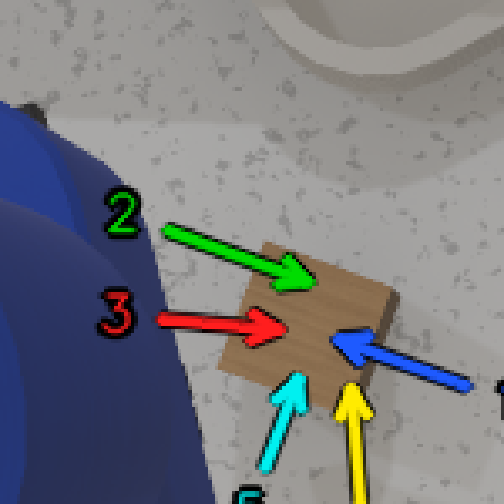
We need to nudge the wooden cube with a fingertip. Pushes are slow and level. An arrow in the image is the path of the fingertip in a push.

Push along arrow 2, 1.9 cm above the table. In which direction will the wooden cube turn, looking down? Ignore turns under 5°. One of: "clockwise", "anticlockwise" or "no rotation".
clockwise
